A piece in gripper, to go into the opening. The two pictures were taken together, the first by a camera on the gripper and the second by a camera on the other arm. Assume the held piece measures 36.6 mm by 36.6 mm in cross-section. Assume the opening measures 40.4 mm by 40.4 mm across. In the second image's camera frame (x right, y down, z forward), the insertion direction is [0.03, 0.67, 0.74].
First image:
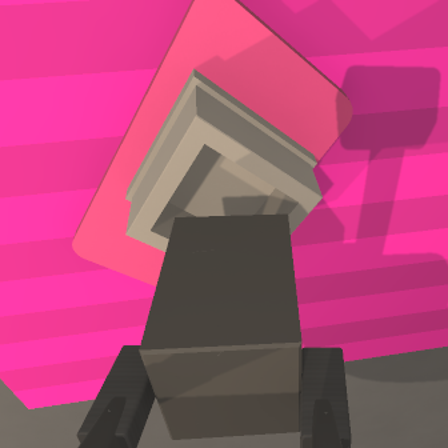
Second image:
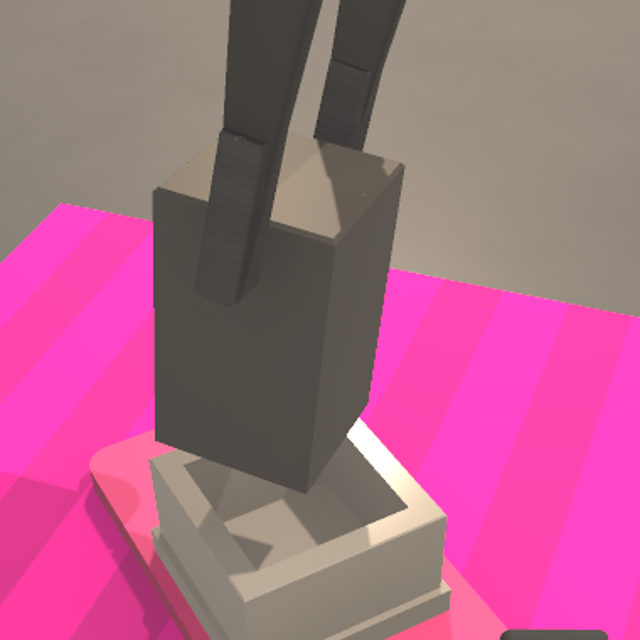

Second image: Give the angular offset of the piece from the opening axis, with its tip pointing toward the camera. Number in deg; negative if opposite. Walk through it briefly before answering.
If it were straight, the piece would be seen about 49° from end-on
It's seen about 52° from end-on
Its rear end leans 52 - 49 = 3° away from the camera, so its tip points toward the camera
=> 3
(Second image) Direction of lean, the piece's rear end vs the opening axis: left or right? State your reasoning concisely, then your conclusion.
Tip at [264, 424]
50 mm back along its center line: [280, 224]
If it were straight, that would be at [251, 230]
The difference has a component of 28.5 px right
At about 5.08 px/mm, that's 28.5 / 5.08 = 5.6 mm
Its rear end leans asin(5.6 / 50) = 6° that way, so its tip points left
=> right
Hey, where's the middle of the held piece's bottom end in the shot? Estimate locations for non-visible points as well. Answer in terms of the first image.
[237, 260]
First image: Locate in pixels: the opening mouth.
[225, 216]
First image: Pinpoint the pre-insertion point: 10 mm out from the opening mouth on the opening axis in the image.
[226, 232]
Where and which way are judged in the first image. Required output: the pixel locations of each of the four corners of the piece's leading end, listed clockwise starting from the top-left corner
[178, 218], [285, 214], [287, 296], [195, 300]
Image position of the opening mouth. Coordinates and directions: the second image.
[293, 485]
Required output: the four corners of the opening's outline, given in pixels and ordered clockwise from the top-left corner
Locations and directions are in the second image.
[182, 465], [325, 411], [408, 507], [256, 571]
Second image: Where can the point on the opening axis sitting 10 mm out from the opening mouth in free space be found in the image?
[292, 455]
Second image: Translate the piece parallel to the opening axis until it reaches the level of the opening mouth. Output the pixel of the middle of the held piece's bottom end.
[268, 487]
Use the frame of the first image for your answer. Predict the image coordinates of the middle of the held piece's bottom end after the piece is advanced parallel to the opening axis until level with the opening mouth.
[233, 227]
